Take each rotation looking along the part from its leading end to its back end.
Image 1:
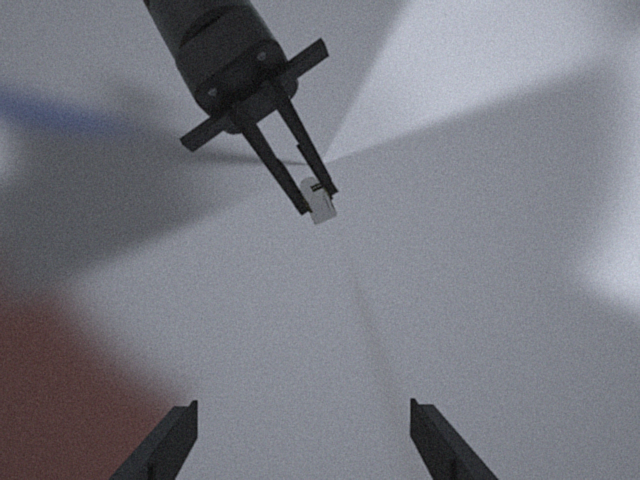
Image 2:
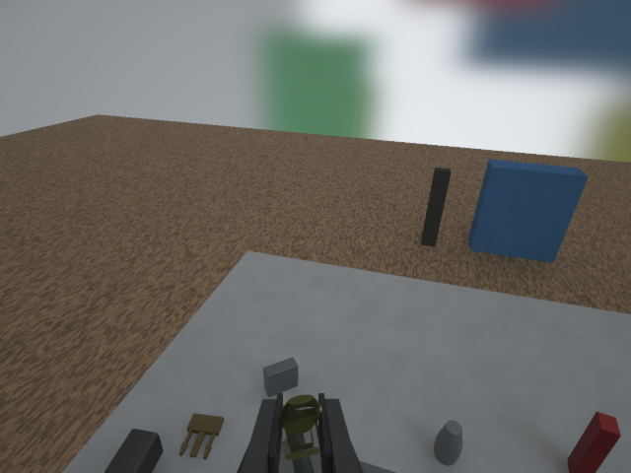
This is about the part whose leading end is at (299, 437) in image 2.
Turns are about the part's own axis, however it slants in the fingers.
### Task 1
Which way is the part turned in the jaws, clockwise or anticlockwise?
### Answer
clockwise
